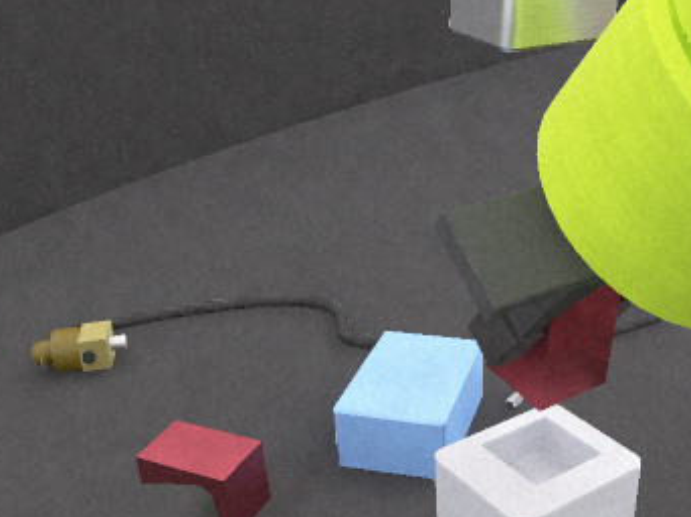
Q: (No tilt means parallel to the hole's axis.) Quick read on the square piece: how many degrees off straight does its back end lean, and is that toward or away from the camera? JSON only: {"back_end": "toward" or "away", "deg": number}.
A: {"back_end": "toward", "deg": 7}
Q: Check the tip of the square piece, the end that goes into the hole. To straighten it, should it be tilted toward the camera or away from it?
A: Toward the camera
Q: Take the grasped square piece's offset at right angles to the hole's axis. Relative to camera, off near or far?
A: Far
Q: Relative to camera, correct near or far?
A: Near
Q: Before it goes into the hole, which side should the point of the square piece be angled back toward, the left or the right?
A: It should be angled back toward the right.
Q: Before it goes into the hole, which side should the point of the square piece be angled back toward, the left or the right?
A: It should be angled back toward the right.
